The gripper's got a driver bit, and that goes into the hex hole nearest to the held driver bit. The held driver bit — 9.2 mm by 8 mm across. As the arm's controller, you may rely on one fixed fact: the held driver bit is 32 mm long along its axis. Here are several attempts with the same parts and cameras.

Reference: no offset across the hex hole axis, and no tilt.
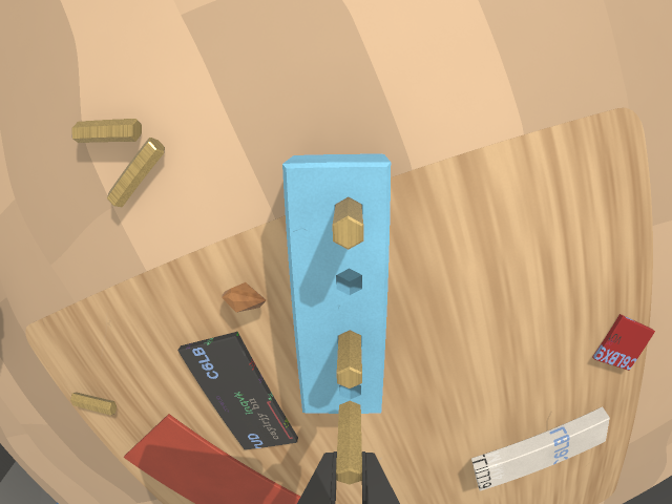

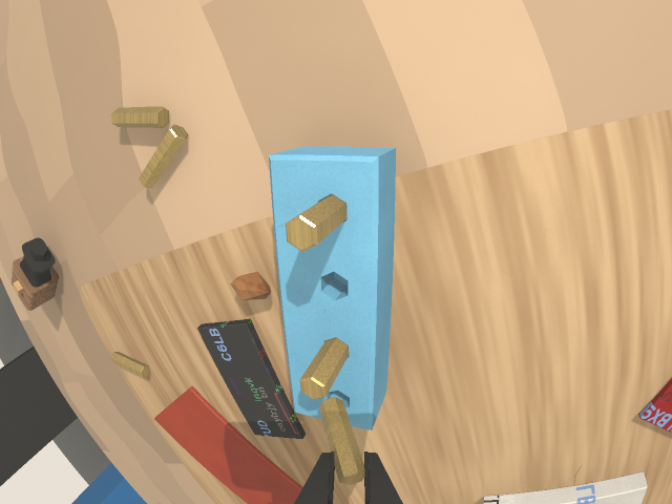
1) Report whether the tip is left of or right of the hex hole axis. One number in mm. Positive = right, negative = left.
-2
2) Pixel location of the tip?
(330, 403)
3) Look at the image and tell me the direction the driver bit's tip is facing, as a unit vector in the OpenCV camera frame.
[-0.24, -0.49, 0.84]

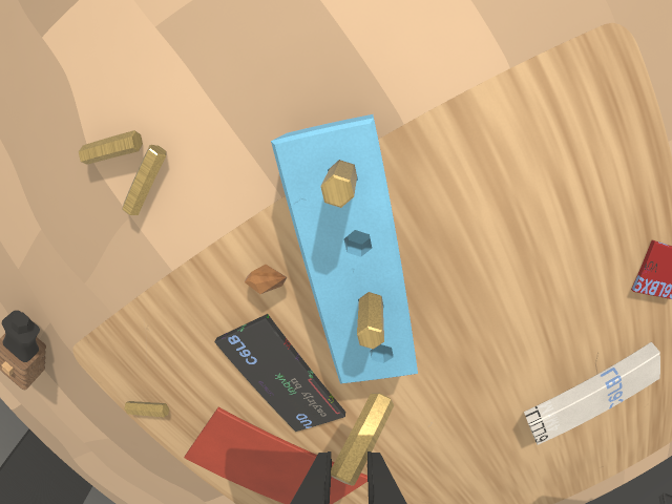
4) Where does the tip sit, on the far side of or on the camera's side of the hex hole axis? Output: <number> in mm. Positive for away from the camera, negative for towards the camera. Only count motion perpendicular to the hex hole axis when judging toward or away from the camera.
+1
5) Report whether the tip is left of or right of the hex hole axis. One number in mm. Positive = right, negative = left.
0
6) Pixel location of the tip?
(383, 398)
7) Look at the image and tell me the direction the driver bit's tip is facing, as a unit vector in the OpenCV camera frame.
[0.45, -0.69, 0.57]

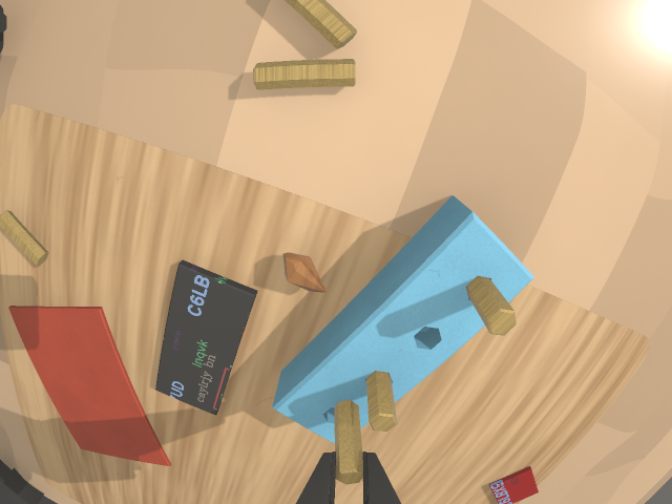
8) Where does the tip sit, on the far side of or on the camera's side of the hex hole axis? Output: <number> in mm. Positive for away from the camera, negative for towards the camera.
-6
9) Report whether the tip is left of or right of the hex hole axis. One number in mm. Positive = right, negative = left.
+4
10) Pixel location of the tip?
(346, 406)
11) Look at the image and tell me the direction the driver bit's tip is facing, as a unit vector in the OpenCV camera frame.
[-0.02, -0.40, 0.92]

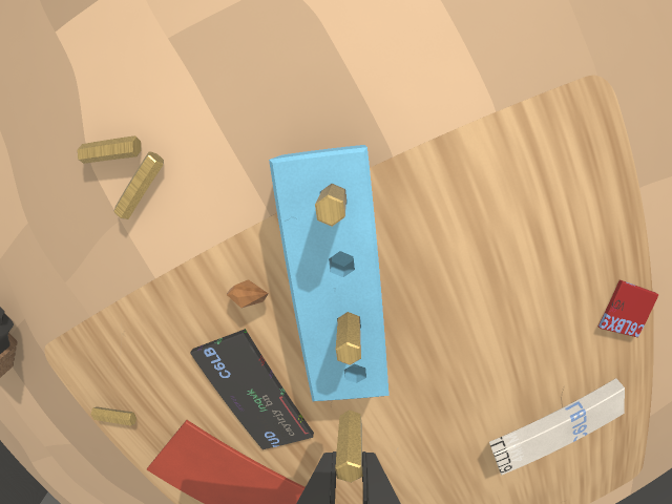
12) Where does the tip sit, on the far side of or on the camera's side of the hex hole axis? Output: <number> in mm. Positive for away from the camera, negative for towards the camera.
+9
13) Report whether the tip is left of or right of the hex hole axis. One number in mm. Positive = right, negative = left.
-2
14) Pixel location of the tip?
(350, 419)
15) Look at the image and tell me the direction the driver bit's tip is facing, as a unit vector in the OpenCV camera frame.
[0.04, -0.15, 0.99]

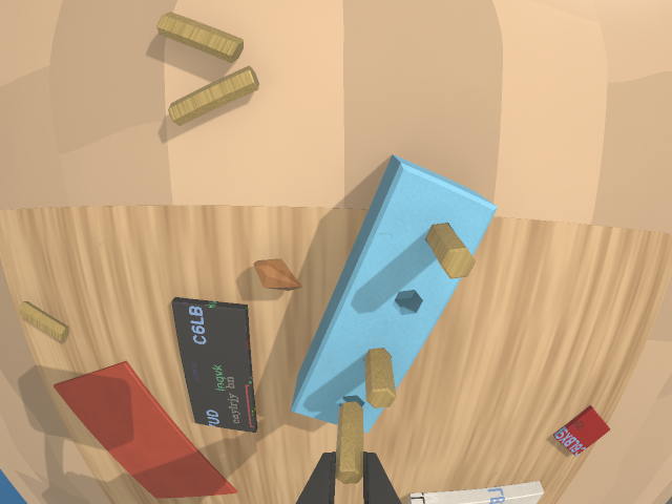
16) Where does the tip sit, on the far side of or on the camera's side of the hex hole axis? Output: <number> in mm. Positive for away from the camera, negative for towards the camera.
0
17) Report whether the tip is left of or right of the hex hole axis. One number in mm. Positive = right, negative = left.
0
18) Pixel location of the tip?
(351, 408)
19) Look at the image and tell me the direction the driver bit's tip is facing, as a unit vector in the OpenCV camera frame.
[0.04, -0.36, 0.93]

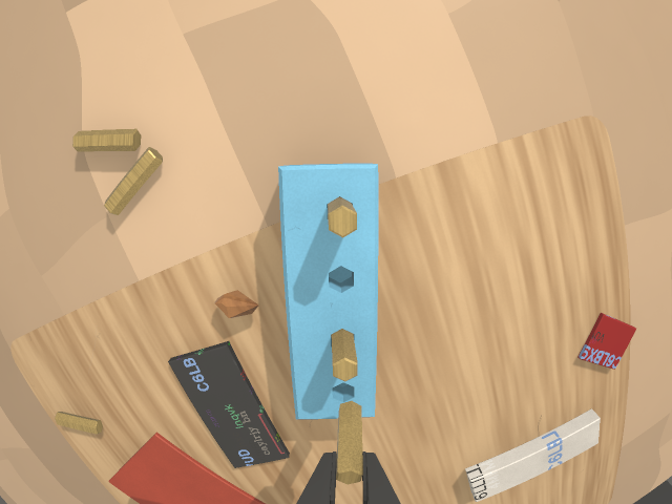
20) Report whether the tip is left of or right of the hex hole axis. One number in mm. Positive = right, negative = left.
+2
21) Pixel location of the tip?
(350, 408)
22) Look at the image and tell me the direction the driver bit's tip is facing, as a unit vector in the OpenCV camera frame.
[0.02, -0.37, 0.93]

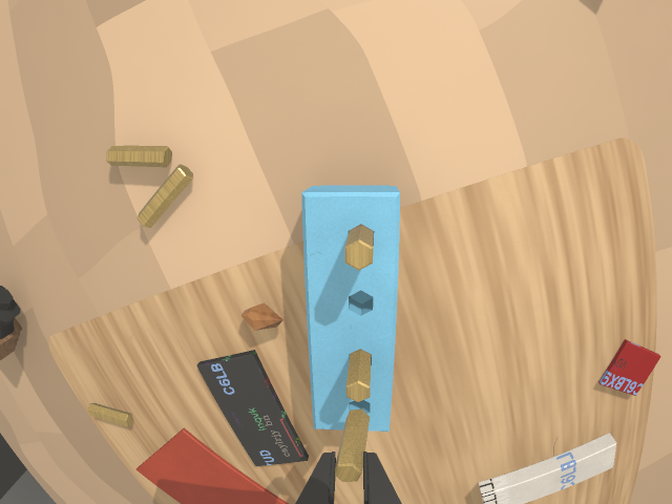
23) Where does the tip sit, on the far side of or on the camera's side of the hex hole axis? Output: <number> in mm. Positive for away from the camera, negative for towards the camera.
-5
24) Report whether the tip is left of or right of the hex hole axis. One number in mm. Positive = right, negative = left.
0
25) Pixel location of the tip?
(358, 417)
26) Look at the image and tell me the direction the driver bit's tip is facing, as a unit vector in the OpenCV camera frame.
[0.14, -0.19, 0.97]
